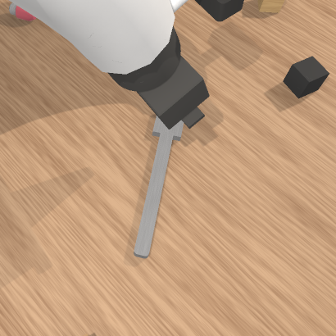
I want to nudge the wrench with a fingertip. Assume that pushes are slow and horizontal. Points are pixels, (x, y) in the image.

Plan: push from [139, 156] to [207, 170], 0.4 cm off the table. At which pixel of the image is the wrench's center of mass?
[158, 171]

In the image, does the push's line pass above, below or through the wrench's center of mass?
Above it

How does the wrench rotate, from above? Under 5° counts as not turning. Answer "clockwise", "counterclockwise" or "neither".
clockwise
